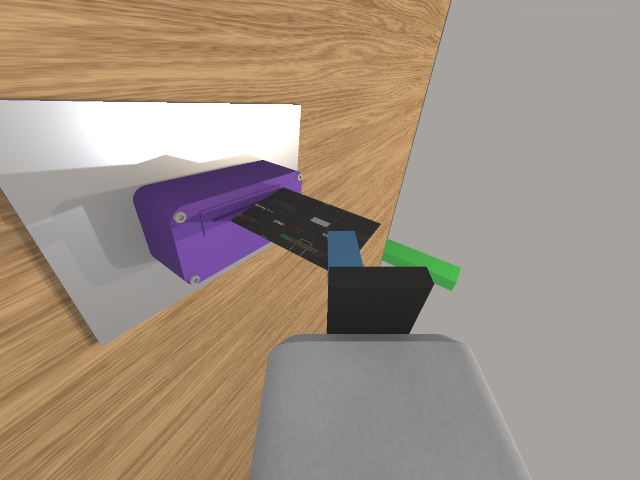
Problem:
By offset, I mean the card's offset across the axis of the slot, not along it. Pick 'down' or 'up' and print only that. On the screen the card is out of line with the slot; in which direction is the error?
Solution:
up
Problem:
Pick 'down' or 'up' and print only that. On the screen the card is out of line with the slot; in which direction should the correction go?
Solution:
down
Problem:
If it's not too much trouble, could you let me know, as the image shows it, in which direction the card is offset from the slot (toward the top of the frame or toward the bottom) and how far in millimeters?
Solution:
Toward the top of the frame, 7 mm
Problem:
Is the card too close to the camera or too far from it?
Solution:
Too far
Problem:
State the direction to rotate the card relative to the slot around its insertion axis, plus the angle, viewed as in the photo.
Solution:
clockwise, 11°
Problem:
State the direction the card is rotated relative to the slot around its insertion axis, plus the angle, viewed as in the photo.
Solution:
counterclockwise, 11°
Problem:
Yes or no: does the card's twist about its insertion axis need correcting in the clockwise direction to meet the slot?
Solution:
Yes
